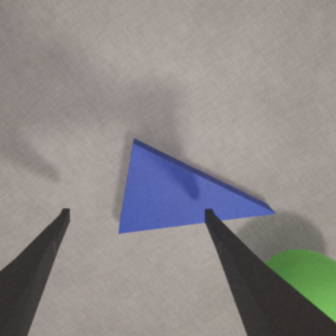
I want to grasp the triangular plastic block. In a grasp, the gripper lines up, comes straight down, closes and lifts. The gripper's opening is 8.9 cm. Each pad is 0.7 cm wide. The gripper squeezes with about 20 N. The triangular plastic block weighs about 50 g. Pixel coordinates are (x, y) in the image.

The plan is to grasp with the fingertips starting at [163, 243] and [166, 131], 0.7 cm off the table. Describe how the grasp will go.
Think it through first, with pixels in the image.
Way in: clear.
The fingers overlap it by 0.8 cm from their tips.
Width at the pads: 5.4 cm
Once gripped, the pads press on it about 20° from head-on.
Weight: about 50 g
Center of mass: [174, 193], 0.8 cm horizontally from the middle of where it's gripped
The pads can hold that.
Answer: It's held firmly, and lifts cleanly.
